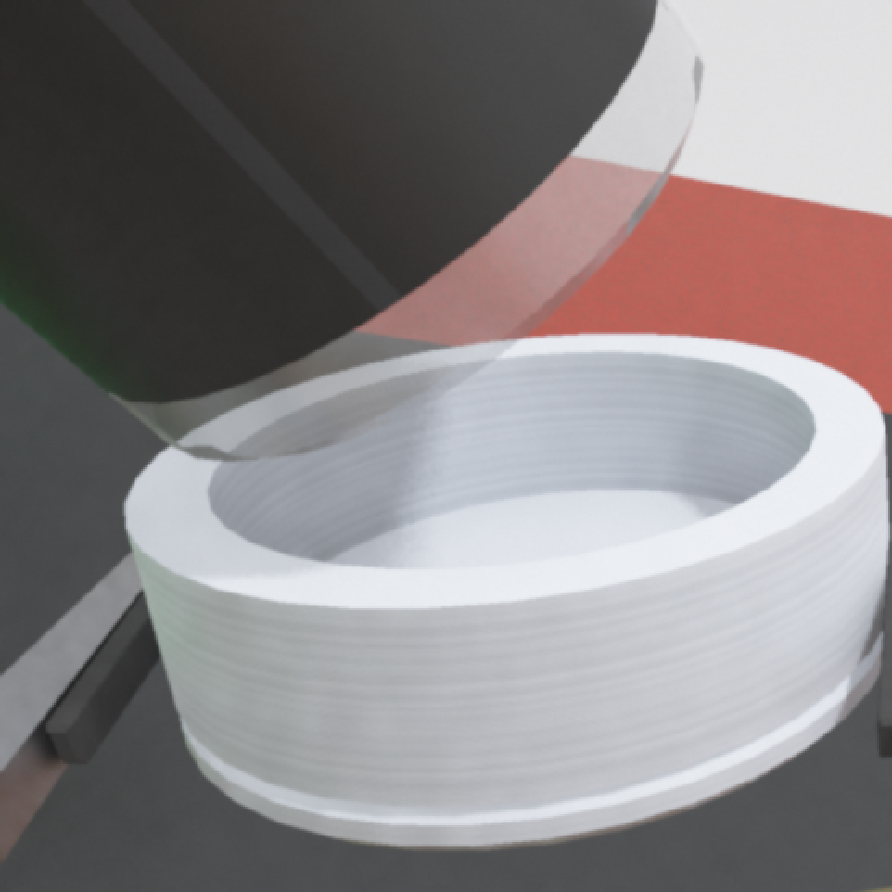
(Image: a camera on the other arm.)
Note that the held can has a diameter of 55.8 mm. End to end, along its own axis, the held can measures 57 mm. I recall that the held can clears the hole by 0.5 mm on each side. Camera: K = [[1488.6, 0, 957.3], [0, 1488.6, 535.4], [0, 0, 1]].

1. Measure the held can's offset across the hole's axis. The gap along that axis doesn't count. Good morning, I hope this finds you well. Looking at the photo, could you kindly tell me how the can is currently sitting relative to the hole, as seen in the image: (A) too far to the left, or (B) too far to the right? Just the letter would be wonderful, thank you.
A
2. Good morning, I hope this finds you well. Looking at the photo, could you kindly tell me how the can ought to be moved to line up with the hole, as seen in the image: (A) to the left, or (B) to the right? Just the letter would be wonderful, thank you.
B
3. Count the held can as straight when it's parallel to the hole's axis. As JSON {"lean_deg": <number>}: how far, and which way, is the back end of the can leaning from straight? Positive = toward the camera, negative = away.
{"lean_deg": 13}
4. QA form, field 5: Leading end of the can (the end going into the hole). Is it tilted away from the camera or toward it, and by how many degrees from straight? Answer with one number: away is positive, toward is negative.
13°
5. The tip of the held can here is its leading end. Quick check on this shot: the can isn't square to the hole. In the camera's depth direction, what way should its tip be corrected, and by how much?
Toward the camera, 13°
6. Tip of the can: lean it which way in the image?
Left
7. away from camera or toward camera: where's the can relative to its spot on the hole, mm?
toward camera, 7.0 mm
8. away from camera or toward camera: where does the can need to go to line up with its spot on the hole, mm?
away from camera, 7.0 mm
